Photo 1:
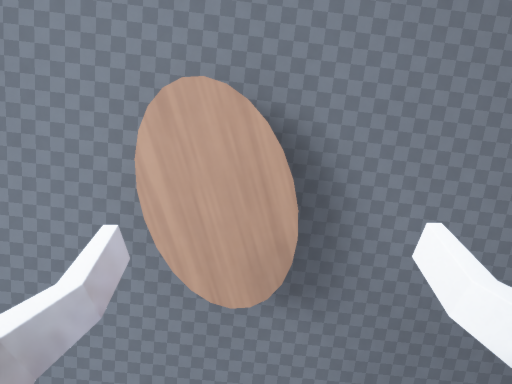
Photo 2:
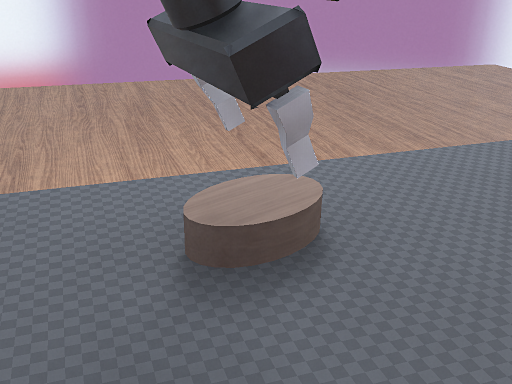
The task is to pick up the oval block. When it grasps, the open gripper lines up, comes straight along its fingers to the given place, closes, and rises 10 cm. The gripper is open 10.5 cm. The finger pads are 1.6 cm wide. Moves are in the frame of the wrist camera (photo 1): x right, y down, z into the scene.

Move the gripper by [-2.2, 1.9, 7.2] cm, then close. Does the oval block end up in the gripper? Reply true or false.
true
